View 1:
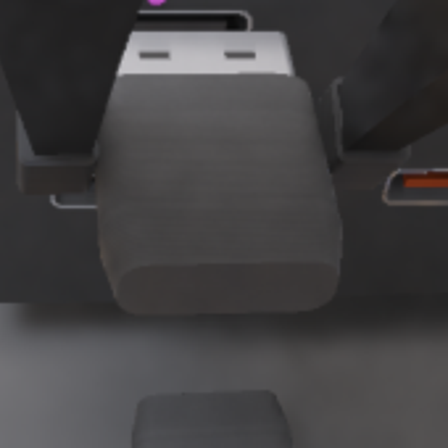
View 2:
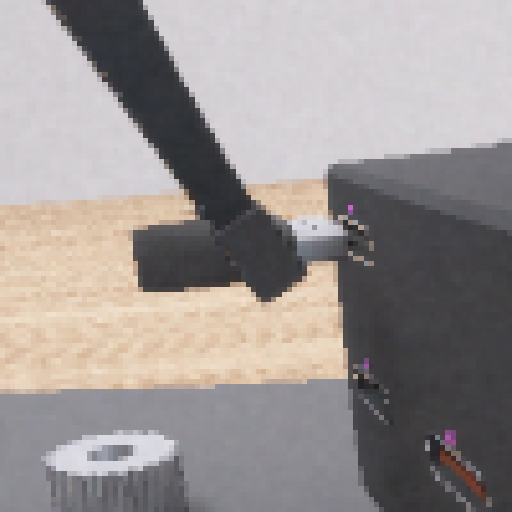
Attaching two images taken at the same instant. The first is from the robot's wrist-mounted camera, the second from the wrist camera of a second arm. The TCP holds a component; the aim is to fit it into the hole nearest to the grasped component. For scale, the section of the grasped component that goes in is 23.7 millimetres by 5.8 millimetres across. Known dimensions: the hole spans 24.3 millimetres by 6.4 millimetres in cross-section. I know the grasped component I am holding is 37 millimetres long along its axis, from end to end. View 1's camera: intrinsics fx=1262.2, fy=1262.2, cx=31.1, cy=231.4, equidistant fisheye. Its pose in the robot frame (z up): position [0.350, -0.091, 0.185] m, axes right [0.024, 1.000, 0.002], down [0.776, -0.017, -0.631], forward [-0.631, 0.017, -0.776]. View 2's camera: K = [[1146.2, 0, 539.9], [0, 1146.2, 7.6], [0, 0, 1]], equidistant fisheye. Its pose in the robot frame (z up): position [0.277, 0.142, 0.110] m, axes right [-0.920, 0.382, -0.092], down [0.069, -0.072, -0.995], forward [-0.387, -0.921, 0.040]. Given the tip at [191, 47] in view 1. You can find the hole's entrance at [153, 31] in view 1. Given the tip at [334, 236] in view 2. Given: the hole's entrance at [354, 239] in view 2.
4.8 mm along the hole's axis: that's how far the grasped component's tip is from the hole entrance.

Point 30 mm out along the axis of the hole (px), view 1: [177, 211]
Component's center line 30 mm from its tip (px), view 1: [220, 234]
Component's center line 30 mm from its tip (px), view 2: [175, 255]
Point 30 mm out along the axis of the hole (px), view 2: [199, 258]
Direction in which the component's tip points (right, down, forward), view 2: [0.92, -0.07, 0.39]
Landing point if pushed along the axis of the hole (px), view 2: [358, 233]
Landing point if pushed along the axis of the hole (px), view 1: [186, 22]
